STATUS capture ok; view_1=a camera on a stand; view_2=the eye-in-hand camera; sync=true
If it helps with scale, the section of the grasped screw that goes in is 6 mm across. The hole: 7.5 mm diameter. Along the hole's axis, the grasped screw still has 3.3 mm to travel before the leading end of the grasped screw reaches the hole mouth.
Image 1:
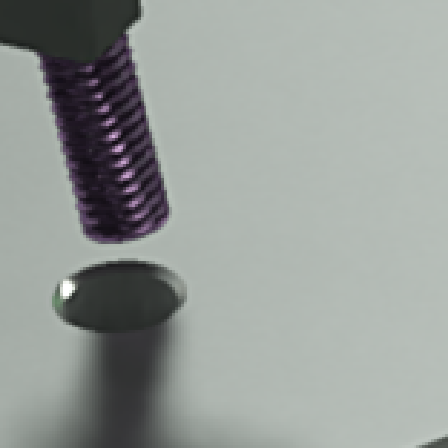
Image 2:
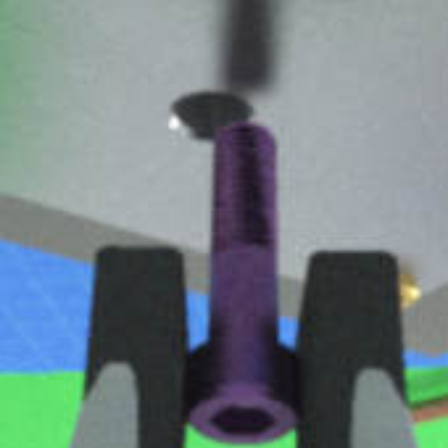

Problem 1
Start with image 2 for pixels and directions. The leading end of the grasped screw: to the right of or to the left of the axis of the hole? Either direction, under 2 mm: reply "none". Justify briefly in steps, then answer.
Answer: Tip at (244, 141), hole at (212, 117)
Gap along the axis ≈ 3.3 mm
Pushed straight in, it lands at (245, 112)
Its miss has a component of 33.3 px to the right
Scale that way ≈ 10.48 px/mm
Offset = 33.3 / 10.48 = 3.2 mm
So: Right

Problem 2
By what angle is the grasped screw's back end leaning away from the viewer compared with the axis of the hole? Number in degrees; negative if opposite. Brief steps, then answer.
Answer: Tip at (244, 141)
20 mm back along its center line: (243, 322)
If it were straight, that would be at (239, 341)
The difference has a component of 16.4 px toward the viewer
At about 4.64 px/mm, that's 16.4 / 4.64 = 3.5 mm
Its back end leans asin(3.5 / 20) = 10° that way, so its tip points away from the viewer
So: -10

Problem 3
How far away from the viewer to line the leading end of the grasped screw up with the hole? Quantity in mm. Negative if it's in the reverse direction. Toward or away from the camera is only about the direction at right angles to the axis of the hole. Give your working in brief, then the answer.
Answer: Image 2: tip at (244, 141), hole at (212, 117)
Image 1: tip at (127, 224), hole at (119, 296)
Let g be the gap along the axis, d the offset away from image 2's camera, and s the offset to the right in image 2
s ≈ 3.2 mm
In image 2 it looks 2.1 mm out along the axis: 0.83 g + 0.56 d - 0.01 s = 2.1
In image 1 it looks 4.5 mm out along the axis: 0.85 g - 0.3 d + 0.44 s = 4.5
Solving: g = 3.3 mm, d = -1.0 mm
So: +1.0
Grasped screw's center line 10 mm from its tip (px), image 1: (91, 81)
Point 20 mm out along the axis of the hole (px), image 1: (92, 15)
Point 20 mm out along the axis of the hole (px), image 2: (203, 309)
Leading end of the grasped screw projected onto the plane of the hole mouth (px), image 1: (131, 268)
